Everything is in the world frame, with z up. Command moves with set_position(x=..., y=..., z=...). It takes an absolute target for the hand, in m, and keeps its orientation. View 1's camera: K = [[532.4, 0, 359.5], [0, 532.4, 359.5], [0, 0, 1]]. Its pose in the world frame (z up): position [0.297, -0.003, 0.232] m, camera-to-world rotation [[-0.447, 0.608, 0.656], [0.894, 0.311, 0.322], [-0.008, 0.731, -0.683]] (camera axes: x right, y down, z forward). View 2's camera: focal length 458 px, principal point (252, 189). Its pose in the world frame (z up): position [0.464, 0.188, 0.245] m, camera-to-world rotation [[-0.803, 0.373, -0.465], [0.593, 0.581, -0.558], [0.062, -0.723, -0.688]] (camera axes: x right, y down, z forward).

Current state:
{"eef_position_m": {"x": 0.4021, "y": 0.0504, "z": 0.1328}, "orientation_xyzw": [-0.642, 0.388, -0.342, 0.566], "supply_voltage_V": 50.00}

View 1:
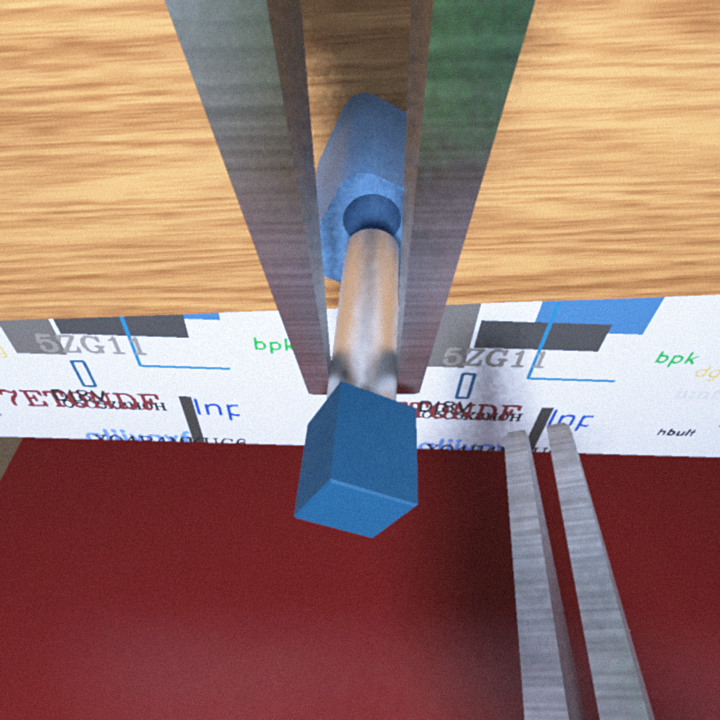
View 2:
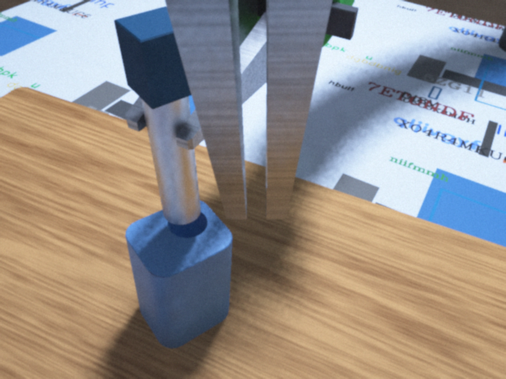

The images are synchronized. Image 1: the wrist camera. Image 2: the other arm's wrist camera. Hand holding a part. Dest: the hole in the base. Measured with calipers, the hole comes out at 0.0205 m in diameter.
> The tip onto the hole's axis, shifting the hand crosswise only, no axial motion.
set_position(x=0.3984, y=0.0486, z=0.1328)
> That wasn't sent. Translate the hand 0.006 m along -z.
set_position(x=0.4021, y=0.0504, z=0.1268)
